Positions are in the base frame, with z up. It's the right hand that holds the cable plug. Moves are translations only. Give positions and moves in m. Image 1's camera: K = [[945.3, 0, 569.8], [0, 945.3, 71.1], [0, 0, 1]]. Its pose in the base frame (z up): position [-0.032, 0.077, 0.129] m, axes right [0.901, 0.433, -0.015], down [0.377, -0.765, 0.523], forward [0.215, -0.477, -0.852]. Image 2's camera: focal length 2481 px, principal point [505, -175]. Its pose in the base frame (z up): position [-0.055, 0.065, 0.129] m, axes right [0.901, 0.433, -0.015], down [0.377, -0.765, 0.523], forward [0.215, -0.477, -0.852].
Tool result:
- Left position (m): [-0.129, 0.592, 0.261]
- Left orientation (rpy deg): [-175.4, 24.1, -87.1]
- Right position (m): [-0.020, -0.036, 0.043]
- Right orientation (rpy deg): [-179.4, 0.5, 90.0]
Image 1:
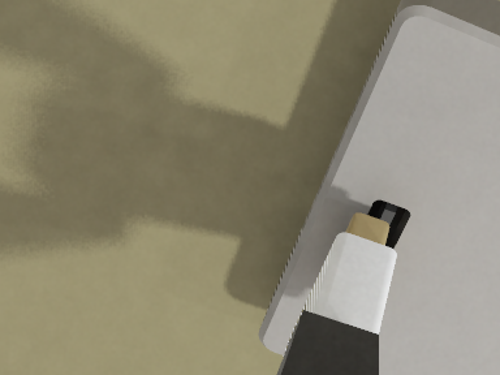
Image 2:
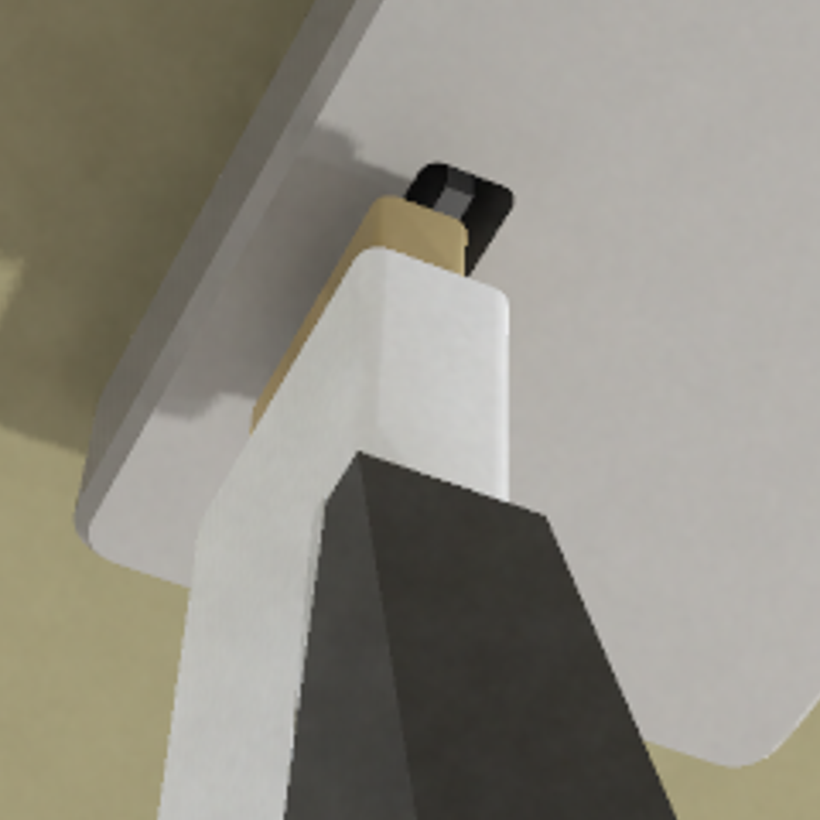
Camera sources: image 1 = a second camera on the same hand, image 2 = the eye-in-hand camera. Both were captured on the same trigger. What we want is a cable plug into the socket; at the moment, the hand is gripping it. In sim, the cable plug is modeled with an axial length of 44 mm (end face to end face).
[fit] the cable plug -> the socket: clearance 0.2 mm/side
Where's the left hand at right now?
[-0.129, 0.592, 0.261]
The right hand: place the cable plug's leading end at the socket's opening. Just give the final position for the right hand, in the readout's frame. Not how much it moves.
[-0.018, -0.035, 0.041]
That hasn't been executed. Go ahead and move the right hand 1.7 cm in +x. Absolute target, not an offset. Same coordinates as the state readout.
[-0.003, -0.036, 0.043]
